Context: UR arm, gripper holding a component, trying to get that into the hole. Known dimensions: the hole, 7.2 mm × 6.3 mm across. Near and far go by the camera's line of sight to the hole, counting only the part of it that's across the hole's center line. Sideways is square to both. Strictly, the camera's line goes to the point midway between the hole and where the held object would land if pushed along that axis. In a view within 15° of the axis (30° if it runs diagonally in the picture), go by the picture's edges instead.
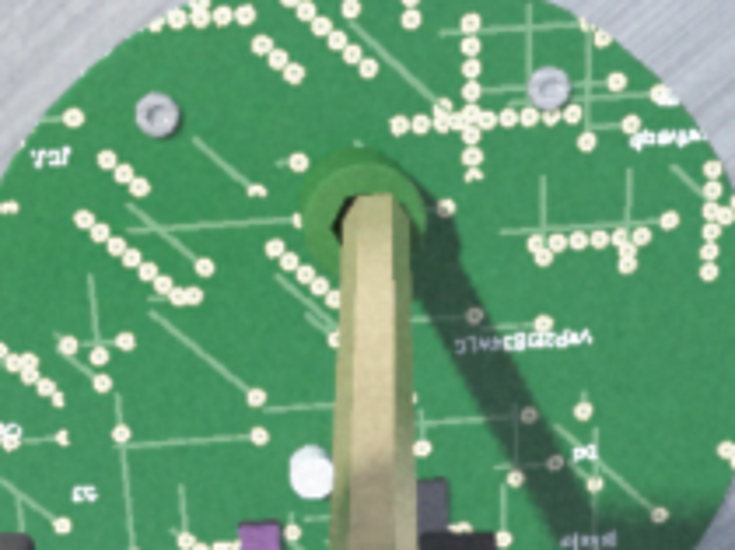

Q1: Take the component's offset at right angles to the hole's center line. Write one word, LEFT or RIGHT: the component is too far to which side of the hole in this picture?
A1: RIGHT
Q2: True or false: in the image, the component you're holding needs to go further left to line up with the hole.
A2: True
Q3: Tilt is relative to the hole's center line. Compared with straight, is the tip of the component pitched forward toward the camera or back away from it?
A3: The tip is pitched forward toward the camera.
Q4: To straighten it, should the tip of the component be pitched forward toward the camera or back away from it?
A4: The tip should be pitched back away from the camera.
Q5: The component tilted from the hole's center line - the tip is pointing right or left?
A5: Right
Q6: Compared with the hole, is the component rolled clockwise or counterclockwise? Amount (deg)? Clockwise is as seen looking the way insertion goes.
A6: 0°
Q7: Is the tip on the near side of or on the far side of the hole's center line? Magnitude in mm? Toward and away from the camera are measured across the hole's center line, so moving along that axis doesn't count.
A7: 0 mm
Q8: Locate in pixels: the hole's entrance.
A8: [365, 225]
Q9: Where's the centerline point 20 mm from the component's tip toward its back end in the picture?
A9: [374, 335]
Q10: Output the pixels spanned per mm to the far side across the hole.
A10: 9.8
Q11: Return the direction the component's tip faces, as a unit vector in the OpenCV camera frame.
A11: [0.05, -0.60, 0.80]
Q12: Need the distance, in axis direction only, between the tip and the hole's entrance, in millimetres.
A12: 1
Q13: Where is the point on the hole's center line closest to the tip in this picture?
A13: [366, 228]
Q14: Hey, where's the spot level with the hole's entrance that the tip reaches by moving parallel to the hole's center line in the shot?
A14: [374, 215]
